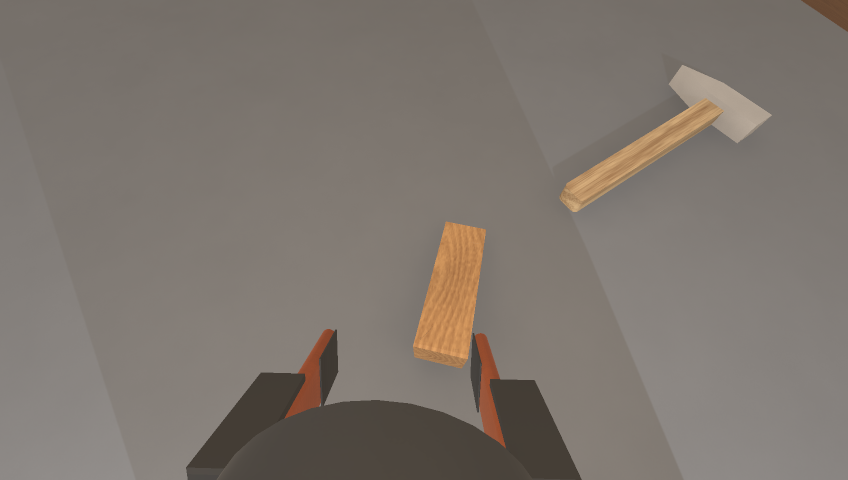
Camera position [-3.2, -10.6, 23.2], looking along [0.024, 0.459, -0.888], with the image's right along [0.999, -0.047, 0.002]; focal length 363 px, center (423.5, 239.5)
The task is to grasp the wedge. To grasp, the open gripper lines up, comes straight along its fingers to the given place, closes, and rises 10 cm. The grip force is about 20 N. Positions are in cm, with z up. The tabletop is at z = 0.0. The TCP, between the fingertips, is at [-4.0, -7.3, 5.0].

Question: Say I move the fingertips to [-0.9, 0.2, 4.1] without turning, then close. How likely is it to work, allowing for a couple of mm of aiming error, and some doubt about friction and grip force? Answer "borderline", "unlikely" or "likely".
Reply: unlikely

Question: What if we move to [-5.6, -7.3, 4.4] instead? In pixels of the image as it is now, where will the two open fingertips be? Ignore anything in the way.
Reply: [308, 354] and [438, 358]

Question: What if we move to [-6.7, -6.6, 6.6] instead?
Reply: [271, 331] and [414, 335]

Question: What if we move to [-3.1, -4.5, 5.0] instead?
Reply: [358, 294] and [482, 297]

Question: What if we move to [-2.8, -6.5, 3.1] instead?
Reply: [367, 341] and [486, 344]

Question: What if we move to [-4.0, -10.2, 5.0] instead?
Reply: [333, 417] and [478, 422]

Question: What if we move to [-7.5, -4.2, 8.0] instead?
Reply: [249, 271] and [393, 275]

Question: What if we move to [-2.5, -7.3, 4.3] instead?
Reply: [370, 352] and [498, 355]

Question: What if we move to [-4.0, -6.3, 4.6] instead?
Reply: [340, 332] and [468, 335]
